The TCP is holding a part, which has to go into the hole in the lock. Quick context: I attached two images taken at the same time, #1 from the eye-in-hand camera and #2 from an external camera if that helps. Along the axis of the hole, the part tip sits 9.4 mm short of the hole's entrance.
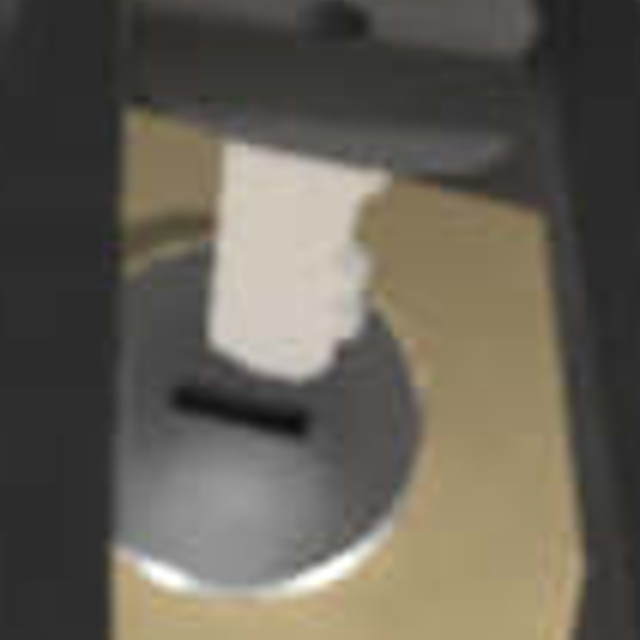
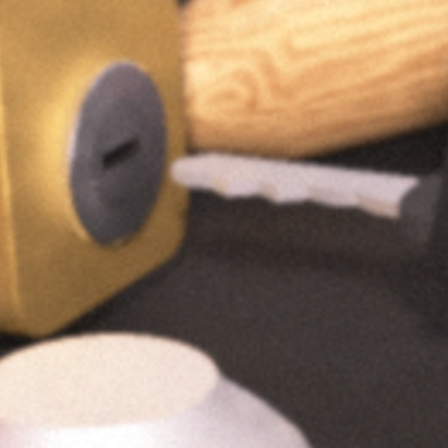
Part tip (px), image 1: x=280, y=360
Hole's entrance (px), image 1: x=240, y=409
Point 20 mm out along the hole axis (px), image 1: x=268, y=303
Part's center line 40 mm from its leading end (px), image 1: x=325, y=68
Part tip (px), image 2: x=176, y=169
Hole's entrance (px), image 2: x=121, y=153
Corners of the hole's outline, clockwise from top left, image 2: x=101, y=155, x=138, y=135, x=140, y=152, x=103, y=172
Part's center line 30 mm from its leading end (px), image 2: x=391, y=196
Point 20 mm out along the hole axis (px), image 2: x=254, y=170
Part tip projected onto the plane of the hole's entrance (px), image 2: x=114, y=161
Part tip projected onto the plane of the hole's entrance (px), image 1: x=267, y=408

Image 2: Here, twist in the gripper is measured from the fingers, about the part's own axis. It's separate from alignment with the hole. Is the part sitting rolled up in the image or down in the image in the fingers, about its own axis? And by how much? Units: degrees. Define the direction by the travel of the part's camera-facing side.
Up, 12°

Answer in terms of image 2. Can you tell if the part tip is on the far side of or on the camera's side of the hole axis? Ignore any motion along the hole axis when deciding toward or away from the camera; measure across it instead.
Camera's side

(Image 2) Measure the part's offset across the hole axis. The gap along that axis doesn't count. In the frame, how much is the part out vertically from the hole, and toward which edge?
1.1 mm, toward the bottom edge

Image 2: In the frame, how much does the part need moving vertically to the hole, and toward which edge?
1.1 mm, toward the top edge

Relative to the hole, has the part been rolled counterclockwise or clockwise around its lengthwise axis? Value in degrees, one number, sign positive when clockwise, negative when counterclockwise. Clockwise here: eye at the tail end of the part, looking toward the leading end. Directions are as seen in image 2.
-2

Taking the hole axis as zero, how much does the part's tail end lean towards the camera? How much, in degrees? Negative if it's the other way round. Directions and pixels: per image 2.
-3

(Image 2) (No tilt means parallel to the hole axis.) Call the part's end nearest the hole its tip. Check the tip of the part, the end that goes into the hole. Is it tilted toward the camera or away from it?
Toward the camera

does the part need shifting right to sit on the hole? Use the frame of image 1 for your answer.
no

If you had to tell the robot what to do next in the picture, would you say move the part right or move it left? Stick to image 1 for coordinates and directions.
I'd say move it left.
